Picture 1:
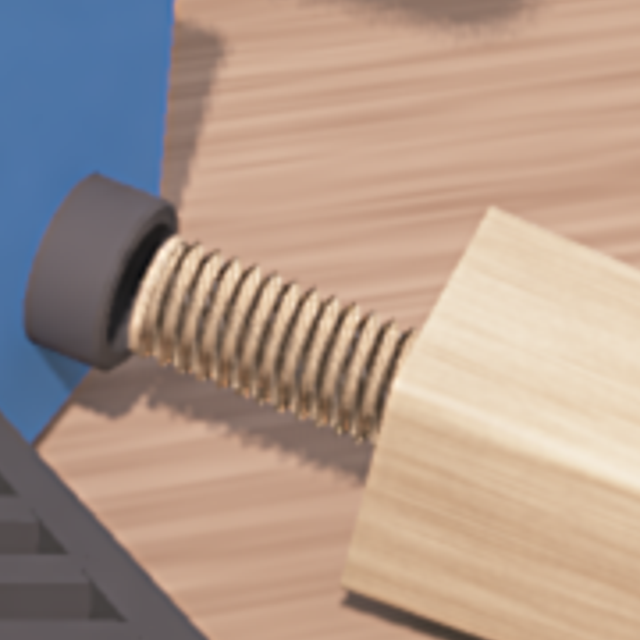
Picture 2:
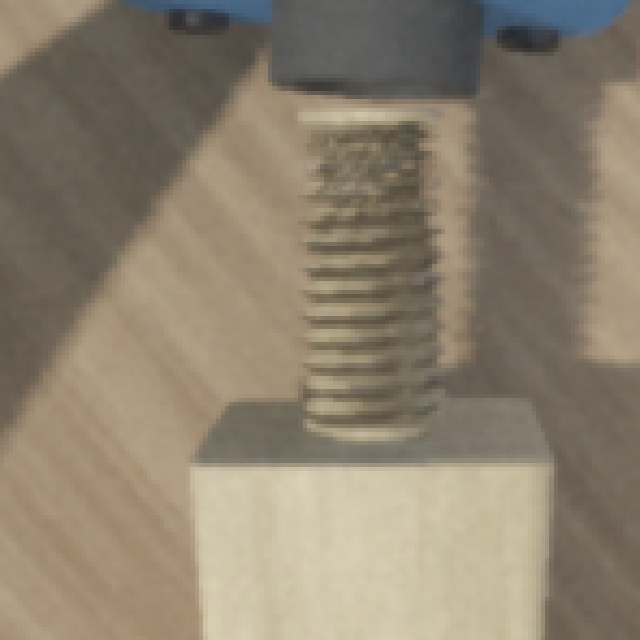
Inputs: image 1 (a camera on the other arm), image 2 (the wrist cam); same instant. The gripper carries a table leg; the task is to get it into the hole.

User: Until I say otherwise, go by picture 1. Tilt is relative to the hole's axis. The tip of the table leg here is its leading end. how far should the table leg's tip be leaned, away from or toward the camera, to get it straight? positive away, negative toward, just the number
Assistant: +6°
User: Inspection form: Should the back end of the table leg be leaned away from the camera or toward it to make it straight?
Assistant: The back end should be leaned 6° toward the camera.
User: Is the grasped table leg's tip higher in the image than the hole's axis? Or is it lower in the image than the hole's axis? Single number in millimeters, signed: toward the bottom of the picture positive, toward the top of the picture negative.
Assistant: 0.0
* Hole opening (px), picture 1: (140, 287)
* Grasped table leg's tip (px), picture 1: (154, 293)
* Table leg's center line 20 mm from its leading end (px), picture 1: (398, 389)
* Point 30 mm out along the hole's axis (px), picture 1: (504, 431)
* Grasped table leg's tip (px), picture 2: (371, 110)
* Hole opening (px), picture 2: (373, 91)
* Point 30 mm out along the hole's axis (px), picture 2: (345, 539)
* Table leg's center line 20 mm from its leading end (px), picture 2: (374, 408)
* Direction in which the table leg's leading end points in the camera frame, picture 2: [-0.01, -0.98, -0.19]
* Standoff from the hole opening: 1.2 mm
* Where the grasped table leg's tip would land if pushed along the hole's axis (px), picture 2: (372, 91)
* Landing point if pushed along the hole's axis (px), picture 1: (140, 287)
